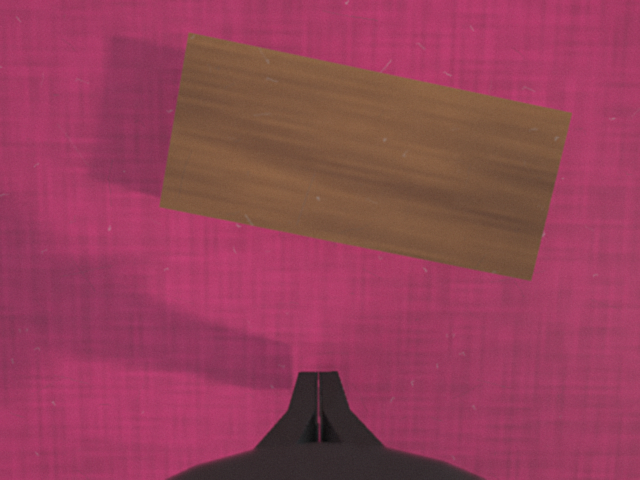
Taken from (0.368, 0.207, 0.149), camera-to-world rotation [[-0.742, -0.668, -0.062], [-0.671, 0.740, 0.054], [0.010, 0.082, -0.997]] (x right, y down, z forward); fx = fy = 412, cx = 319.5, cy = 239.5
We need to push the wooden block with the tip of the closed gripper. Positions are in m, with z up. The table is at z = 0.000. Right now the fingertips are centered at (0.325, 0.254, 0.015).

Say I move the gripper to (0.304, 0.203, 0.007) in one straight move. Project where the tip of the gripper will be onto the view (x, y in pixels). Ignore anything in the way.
(460, 318)

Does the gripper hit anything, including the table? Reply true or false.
false
